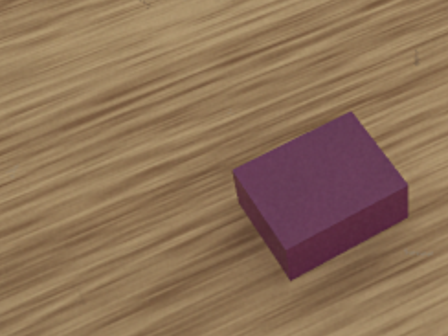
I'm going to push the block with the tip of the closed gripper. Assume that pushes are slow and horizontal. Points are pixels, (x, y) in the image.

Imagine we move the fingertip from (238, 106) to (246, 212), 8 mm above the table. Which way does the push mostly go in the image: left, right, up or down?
down

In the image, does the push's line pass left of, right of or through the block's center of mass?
Left of it

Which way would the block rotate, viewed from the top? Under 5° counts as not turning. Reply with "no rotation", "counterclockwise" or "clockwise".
counterclockwise
